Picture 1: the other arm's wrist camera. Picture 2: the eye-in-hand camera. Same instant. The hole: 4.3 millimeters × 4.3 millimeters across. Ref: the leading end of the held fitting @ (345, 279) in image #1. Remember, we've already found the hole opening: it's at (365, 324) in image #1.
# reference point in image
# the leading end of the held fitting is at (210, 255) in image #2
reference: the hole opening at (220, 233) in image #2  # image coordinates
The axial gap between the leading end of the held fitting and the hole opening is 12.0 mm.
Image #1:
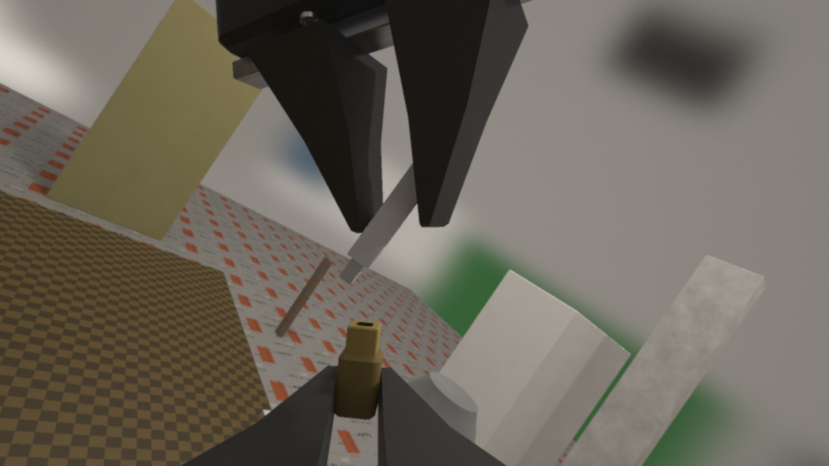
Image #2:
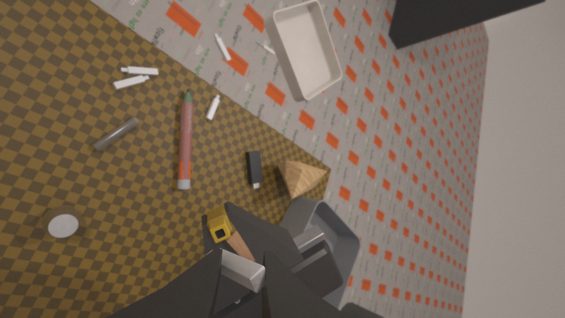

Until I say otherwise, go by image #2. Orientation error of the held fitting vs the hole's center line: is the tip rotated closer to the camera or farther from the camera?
Farther

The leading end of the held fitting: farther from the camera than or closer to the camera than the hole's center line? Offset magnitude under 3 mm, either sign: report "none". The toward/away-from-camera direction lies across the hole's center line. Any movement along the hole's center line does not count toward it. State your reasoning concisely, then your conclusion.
Image #2: tip at (210, 255), hole at (220, 233)
Image #1: tip at (345, 279), hole at (365, 324)
Let g be the gap along the axis, d the offset away from image #2's camera, and s the offset to the right in image #2
s ≈ -4.9 mm
In image #2 it looks 9.2 mm out along the axis: 0.42 g + 0.91 d + 0.04 s = 9.2
In image #1 it looks 11.2 mm out along the axis: 0.97 g - 0.2 d - 0.1 s = 11.2
Solving: g = 12.0 mm, d = 4.8 mm
Answer: Farther

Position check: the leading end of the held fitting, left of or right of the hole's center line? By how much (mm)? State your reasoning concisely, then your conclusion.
Tip at (210, 255), hole at (220, 233)
Gap along the axis ≈ 12.0 mm
Pushed straight in, it lands at (210, 243)
Its miss has a component of 9.9 px left
Scale that way ≈ 2.03 px/mm
Offset = 9.9 / 2.03 = 4.9 mm
Answer: Left, 4.9 mm
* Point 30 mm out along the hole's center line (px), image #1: (376, 216)
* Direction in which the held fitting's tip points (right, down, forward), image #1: [-0.59, 0.81, 0.00]
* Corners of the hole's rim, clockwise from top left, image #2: (214, 231), (222, 228), (225, 235), (217, 239)
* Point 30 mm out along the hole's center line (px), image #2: (222, 266)
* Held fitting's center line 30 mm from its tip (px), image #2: (248, 273)
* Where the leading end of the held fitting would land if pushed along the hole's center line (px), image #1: (340, 324)
